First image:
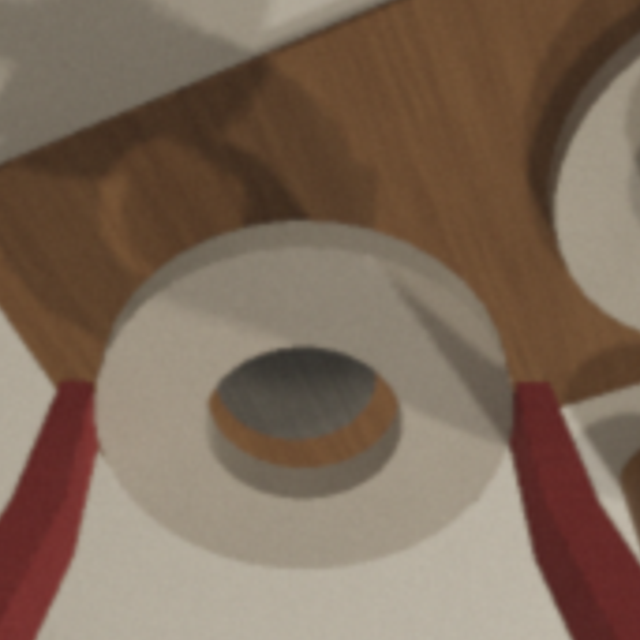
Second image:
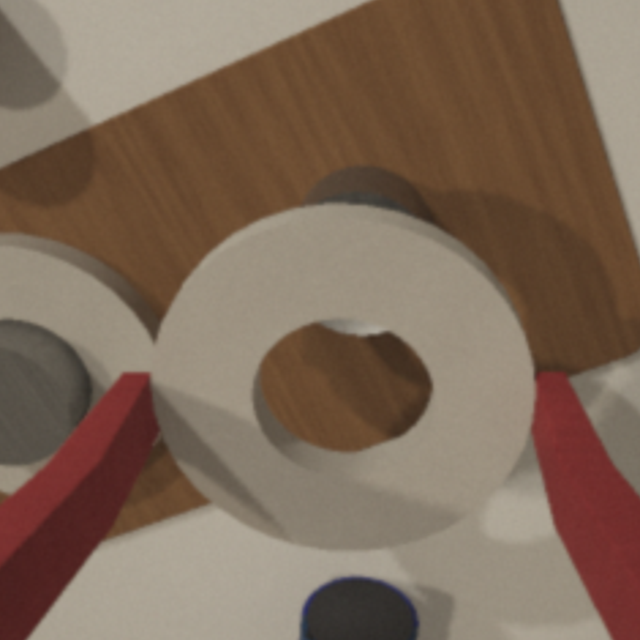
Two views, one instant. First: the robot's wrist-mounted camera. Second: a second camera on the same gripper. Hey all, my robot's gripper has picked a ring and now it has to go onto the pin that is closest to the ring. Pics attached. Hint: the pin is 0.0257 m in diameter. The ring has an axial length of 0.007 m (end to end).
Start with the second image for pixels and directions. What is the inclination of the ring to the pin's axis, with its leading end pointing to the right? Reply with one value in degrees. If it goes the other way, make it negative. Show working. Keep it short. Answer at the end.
Leading end at [346, 379]
10 mm back along its center line: [341, 414]
If it were straight, that would be at [341, 414]
The difference has a component of 0.2 px to the right
At about 7.04 px/mm, that's 0.2 / 7.04 = 0.0 mm
Its rear end leans asin(0.0 / 10) = 0° that way
=> 0
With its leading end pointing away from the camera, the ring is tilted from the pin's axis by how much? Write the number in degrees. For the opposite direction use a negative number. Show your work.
Leading end at [346, 379]
10 mm back along its center line: [341, 414]
If it were straight, that would be at [341, 414]
The difference has a component of 0.1 px nearer to the camera
At about 6.01 px/mm, that's 0.1 / 6.01 = 0.0 mm
Its rear end leans asin(0.0 / 10) = 0° that way
=> 0
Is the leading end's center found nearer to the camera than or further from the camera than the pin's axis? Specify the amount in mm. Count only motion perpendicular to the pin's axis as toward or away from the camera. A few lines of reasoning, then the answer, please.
The second image: leading end at [346, 379], pin at [359, 266]
The first image: leading end at [302, 396], pin at [295, 378]
Let g be the gap along the axis, d the offset away from the second image's camera, and s the offset to the right in the second image
s ≈ 0.8 mm
In the second image it looks 17.4 mm out along the axis: 0.37 g + 0.93 d - 0.01 s = 17.4
In the first image it looks 2.6 mm out along the axis: 0.61 g - 0.78 d - 0.13 s = 2.6
Solving: g = 18.8 mm, d = 11.2 mm
=> further, 11.2 mm
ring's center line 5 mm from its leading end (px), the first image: [302, 419]
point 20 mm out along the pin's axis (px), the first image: [295, 462]
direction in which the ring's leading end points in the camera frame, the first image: [0.03, -0.62, 0.79]
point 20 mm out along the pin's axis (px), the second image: [351, 317]
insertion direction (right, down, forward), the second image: [0.00, -0.43, 0.90]
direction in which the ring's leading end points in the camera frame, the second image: [0.00, -0.43, 0.90]
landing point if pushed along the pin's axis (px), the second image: [354, 326]
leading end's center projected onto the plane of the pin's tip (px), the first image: [302, 319]
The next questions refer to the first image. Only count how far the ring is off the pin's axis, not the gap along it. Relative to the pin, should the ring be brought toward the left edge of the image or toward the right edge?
It should be brought toward the left edge.
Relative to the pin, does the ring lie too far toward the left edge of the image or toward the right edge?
It lies too far toward the right edge.
